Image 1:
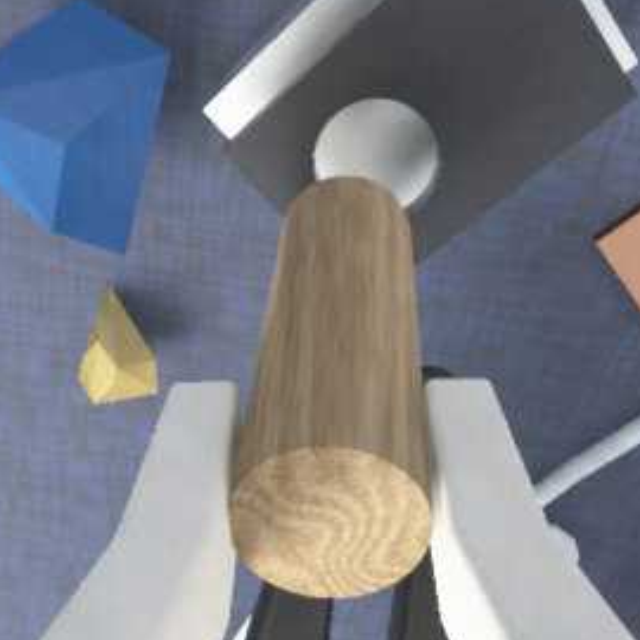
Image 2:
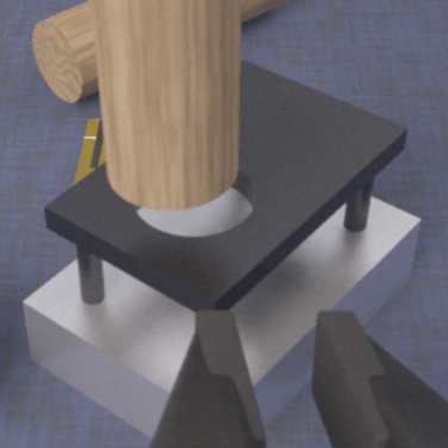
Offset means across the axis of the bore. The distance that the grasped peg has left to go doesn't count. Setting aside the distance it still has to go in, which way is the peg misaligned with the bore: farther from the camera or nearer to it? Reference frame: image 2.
Nearer

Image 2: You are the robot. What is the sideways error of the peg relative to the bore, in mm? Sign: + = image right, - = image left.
-3.9 mm

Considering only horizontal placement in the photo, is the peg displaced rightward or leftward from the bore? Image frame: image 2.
It's displaced leftward.

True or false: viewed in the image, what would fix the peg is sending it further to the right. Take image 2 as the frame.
True
